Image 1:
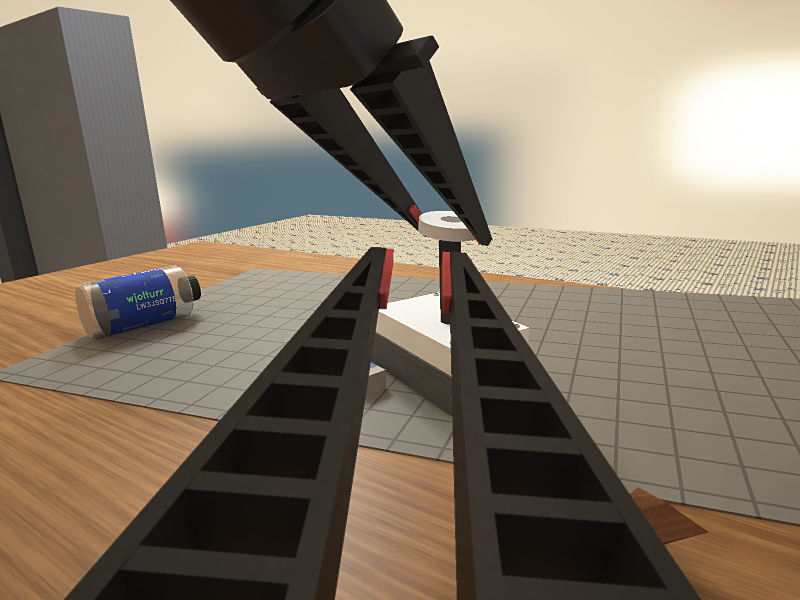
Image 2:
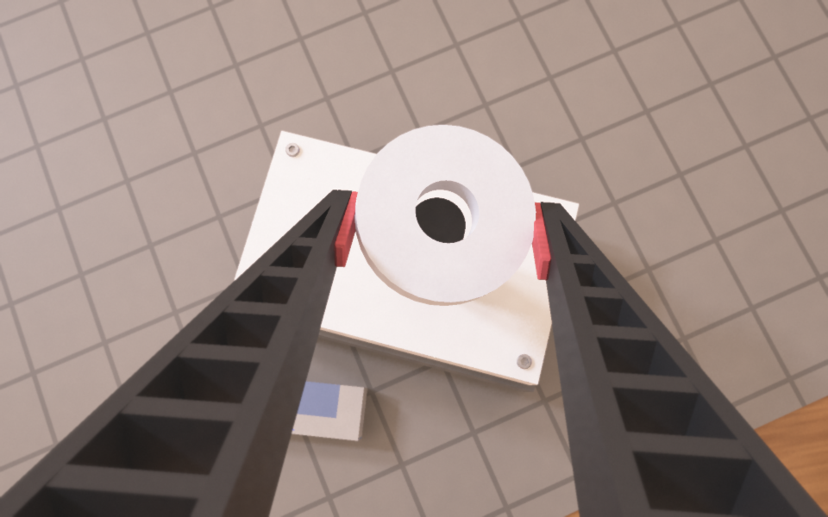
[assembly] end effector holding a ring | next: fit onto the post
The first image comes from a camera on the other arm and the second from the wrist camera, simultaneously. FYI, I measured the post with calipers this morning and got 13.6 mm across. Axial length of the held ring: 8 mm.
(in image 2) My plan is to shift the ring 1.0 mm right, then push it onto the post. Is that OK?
Not yet. That move goes the wrong way. Tilt the ring's upper end 8 deg left, pivoting on its lower end. Shift the ring 1.0 mm left. Then guide it straight on.
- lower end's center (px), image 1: (450, 231)
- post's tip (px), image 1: (449, 240)
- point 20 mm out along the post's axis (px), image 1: (449, 207)
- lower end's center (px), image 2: (441, 219)
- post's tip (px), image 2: (436, 225)
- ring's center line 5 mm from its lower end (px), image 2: (445, 214)
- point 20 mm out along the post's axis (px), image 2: (437, 202)
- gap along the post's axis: 5.5 mm
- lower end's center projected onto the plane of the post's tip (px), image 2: (441, 225)
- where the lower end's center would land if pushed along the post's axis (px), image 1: (450, 240)

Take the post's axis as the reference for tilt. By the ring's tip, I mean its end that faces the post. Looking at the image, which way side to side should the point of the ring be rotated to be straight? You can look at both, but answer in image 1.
Right

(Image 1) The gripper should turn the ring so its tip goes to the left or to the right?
So the tip goes to the right.
